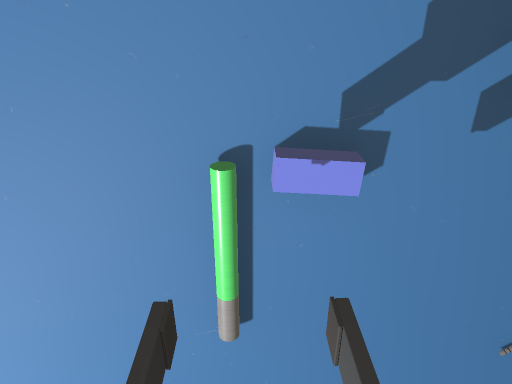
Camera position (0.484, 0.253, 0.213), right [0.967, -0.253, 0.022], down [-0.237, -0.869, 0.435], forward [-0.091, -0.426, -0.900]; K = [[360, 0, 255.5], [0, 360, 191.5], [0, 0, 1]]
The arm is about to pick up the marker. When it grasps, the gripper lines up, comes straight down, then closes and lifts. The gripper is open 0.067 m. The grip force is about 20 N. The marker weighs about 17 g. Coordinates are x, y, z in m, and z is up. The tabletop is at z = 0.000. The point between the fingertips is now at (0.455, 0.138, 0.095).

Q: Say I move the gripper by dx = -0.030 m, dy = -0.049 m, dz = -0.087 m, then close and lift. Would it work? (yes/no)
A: yes
